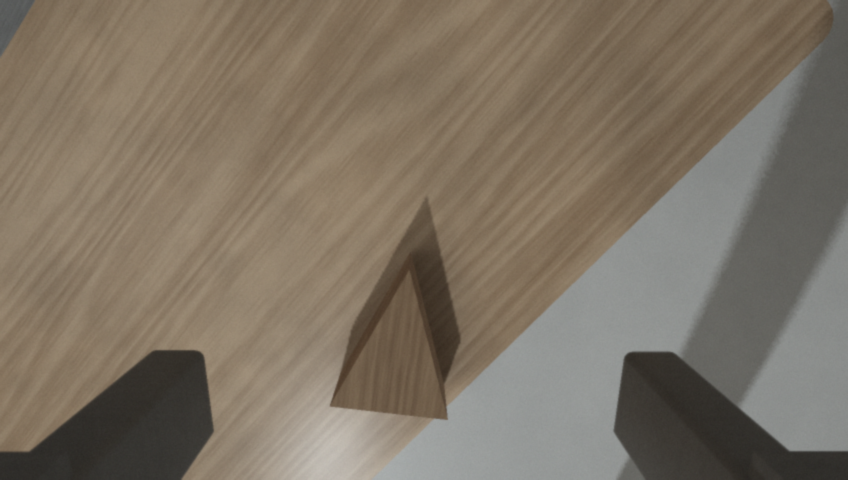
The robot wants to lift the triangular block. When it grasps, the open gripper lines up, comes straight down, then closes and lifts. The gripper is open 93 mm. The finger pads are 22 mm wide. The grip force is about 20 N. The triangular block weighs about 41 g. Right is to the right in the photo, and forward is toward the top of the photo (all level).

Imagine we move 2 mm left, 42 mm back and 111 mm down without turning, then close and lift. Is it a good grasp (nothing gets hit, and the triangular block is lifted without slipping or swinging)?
Yes

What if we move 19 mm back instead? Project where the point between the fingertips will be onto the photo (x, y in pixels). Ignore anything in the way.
(416, 460)

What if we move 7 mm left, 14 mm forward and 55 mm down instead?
(394, 262)

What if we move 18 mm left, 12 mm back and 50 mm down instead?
(365, 337)

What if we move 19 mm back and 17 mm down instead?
(416, 412)

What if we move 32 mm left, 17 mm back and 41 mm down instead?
(320, 364)

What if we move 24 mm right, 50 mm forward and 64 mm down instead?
(485, 155)

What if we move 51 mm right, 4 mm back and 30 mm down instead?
(583, 341)
